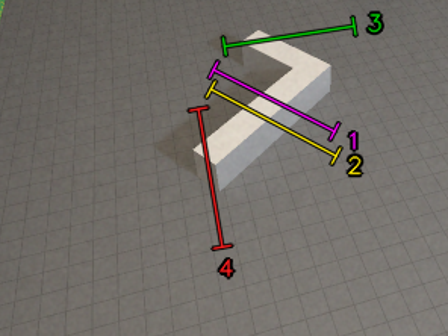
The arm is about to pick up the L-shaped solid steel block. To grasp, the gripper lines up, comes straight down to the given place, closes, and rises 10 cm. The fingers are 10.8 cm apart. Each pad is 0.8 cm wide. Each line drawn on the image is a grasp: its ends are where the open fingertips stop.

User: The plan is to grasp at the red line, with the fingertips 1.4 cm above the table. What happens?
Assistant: It slips out as the fingers close.
